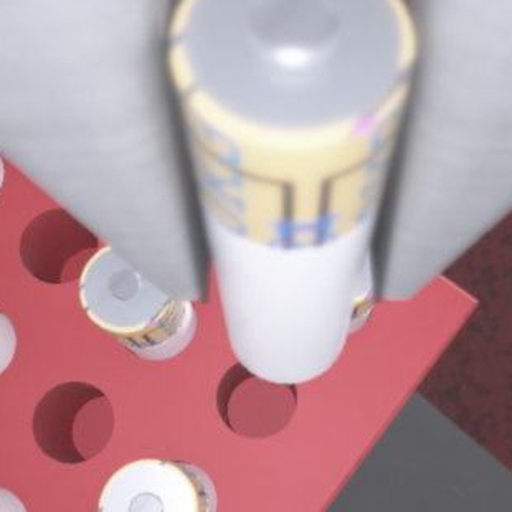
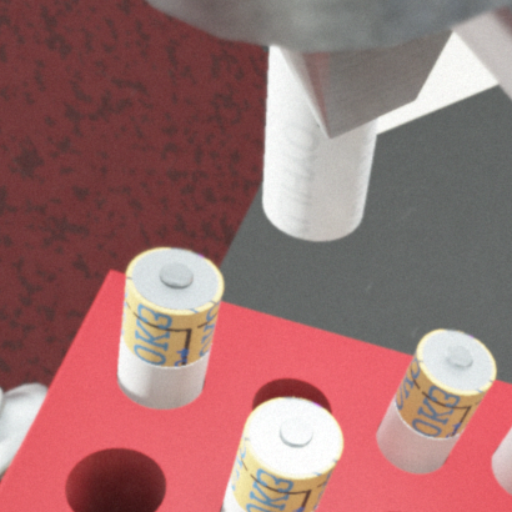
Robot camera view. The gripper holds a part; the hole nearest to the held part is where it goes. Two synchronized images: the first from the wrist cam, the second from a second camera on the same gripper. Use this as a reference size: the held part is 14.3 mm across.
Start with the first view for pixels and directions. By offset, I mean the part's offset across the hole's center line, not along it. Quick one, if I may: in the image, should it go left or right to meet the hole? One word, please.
left
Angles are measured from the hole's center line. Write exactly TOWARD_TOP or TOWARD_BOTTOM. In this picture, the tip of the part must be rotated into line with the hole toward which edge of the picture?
TOWARD_TOP
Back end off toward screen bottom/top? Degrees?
Toward screen top, 8°
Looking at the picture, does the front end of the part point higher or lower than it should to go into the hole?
lower
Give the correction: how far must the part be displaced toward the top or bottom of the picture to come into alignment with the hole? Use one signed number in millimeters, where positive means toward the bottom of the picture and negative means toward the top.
+3.8 mm
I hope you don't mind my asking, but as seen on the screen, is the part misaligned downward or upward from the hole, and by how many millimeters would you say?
Upward, 3.8 mm
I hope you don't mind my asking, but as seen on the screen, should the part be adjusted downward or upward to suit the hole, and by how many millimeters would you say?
Downward, 3.8 mm
